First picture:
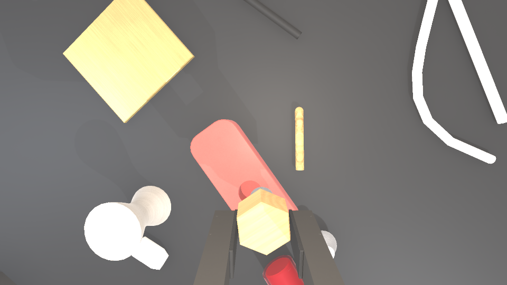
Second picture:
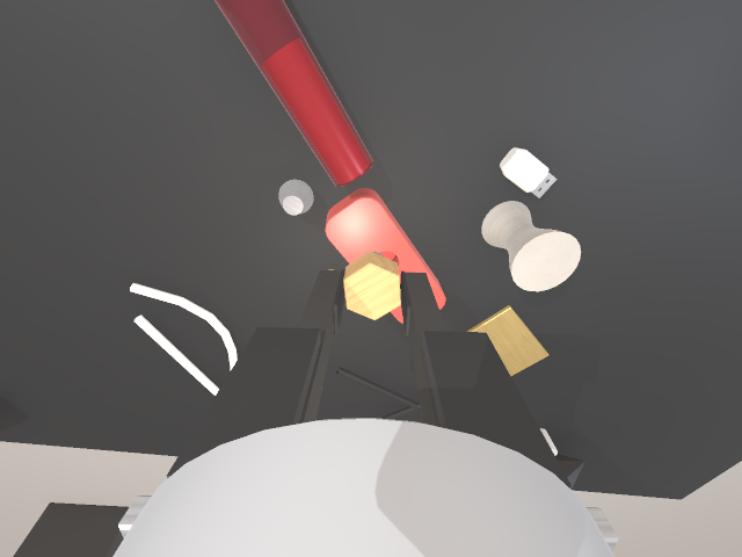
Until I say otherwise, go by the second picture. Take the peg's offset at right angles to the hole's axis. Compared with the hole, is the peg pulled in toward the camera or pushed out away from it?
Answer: Pulled in
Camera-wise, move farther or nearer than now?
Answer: Farther
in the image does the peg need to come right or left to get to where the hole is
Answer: right
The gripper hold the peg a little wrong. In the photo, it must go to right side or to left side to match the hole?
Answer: Right side
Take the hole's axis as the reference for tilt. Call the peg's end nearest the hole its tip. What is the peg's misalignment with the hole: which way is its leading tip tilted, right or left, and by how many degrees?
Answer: Right, 3 degrees
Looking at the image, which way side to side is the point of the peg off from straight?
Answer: Right
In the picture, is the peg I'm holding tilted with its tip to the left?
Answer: No
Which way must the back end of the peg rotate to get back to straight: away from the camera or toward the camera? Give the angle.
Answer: Away from the camera, 9°
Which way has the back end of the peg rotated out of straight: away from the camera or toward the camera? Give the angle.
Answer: Toward the camera, 9°
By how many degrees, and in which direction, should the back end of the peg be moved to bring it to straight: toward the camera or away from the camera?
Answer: 9°, away from the camera
